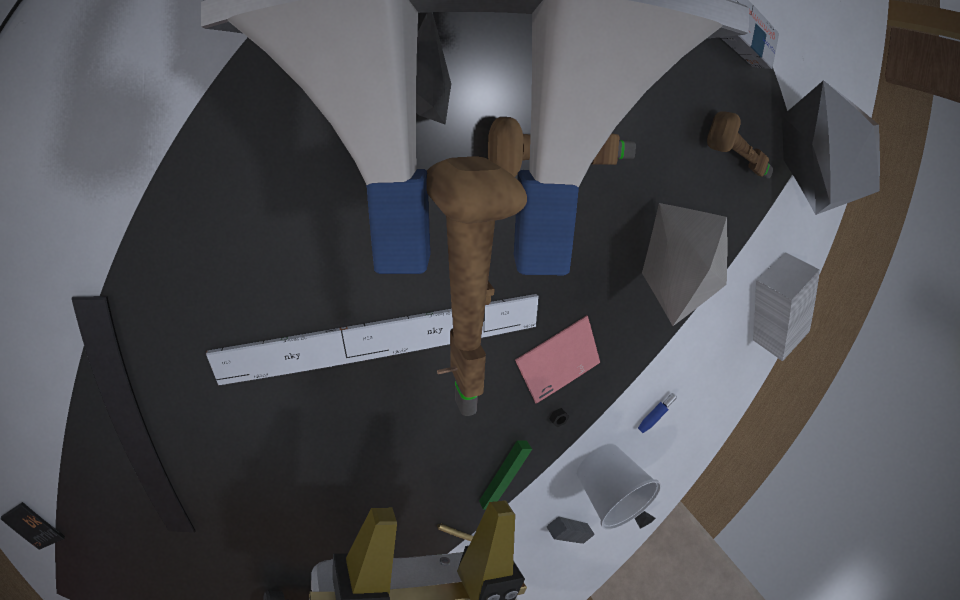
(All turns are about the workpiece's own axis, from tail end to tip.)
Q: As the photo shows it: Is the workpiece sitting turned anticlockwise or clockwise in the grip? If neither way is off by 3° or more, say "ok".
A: anticlockwise
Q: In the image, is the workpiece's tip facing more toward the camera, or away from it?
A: away
